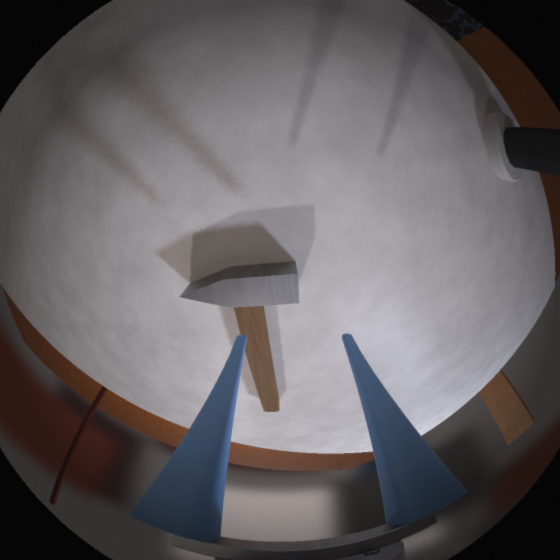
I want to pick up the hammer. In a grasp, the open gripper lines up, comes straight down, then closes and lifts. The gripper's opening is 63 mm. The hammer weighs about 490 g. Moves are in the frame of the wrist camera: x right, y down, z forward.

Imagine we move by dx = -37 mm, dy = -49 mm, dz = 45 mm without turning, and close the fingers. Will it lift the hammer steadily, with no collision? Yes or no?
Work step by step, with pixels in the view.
Open fingertips: [213, 267] and [284, 266]
Their height above the table: 4 mm
Way in: a finger hits the hammer at [290, 275].
Answer: No

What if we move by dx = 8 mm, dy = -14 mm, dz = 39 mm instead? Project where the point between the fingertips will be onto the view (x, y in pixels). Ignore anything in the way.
[301, 308]

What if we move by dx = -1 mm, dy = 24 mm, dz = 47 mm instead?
[289, 348]

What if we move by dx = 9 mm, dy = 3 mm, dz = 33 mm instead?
[302, 330]

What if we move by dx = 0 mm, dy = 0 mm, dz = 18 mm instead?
[293, 331]

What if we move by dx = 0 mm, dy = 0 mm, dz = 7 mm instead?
[294, 335]

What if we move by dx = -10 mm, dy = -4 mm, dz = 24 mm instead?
[280, 324]

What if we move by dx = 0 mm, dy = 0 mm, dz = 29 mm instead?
[292, 327]

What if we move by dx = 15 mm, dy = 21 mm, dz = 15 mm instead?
[313, 358]
